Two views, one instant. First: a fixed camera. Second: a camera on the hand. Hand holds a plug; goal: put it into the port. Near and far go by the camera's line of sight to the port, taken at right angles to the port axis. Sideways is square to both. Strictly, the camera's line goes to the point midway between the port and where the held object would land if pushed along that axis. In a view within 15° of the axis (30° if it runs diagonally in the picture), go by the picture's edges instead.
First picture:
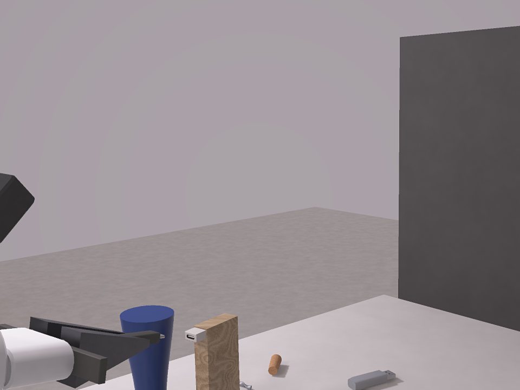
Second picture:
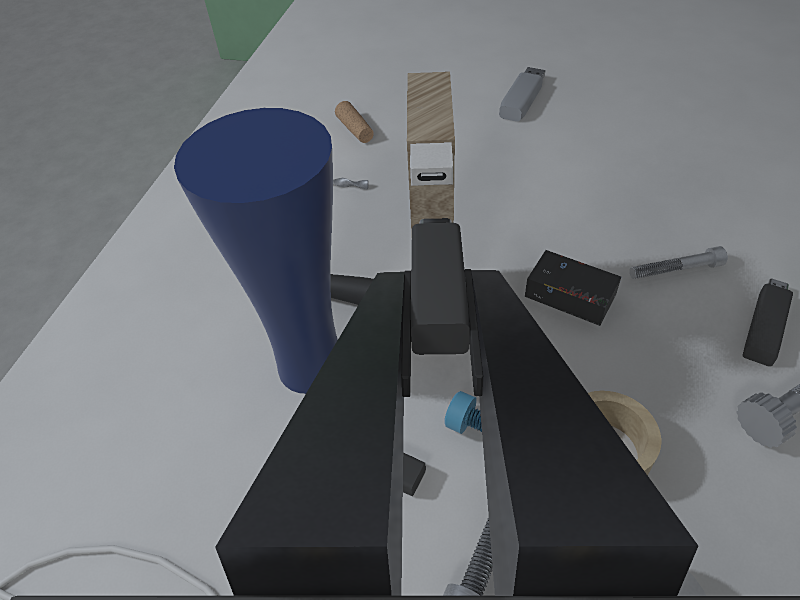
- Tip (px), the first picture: (161, 335)
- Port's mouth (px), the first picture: (190, 337)
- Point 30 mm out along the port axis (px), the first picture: (164, 348)
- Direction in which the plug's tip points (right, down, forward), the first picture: [0.60, 0.07, 0.80]
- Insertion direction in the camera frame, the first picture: [0.61, -0.14, 0.78]
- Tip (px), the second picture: (435, 222)
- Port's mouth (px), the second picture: (431, 176)
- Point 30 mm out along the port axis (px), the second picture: (433, 244)
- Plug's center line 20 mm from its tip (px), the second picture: (437, 265)
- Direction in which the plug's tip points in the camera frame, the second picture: [0.02, -0.61, 0.79]
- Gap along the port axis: 33.6 mm
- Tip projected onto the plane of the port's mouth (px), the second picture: (432, 144)
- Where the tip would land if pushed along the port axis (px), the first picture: (190, 323)
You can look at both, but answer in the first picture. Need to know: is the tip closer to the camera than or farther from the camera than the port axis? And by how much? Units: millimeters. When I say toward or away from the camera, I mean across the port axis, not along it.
5.7 mm closer
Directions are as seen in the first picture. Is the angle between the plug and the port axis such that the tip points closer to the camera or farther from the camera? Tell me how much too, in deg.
5° farther
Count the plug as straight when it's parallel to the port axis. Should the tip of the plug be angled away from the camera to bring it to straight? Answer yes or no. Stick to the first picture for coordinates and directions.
no
